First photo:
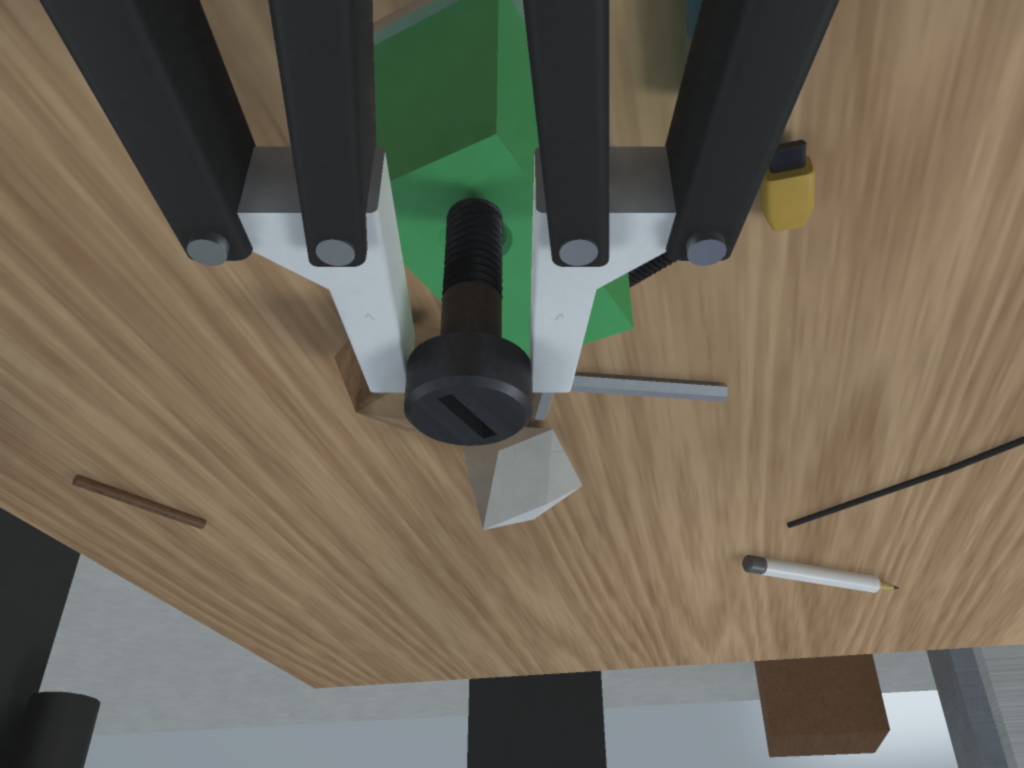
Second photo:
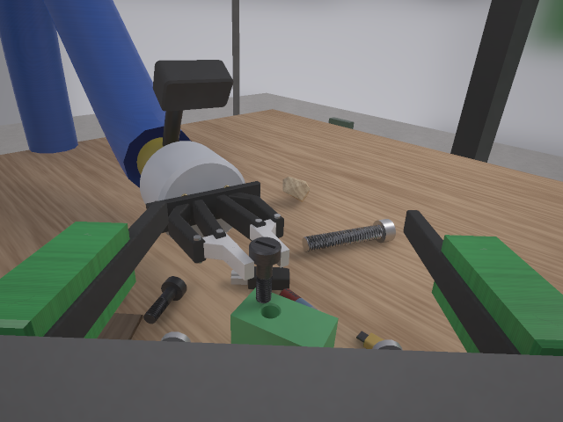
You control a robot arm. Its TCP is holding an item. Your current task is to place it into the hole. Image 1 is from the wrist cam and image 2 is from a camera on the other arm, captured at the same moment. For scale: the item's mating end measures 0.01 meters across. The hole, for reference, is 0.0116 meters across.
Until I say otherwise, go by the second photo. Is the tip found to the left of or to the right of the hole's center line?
Left
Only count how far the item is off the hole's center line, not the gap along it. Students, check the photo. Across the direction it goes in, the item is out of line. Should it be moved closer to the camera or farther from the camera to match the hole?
Closer
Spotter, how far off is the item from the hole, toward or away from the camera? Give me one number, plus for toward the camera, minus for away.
-7 mm
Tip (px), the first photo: [474, 217]
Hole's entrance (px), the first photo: [475, 239]
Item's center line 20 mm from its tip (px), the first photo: [471, 307]
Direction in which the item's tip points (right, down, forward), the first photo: [0.00, -0.83, 0.55]
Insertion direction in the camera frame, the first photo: [0.00, -0.83, 0.55]
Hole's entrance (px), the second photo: [270, 310]
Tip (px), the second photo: [263, 298]
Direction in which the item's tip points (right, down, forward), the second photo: [-0.05, 0.89, 0.45]
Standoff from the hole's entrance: 3 mm
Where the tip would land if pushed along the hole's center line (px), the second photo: [263, 302]
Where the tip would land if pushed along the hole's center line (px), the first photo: [475, 204]
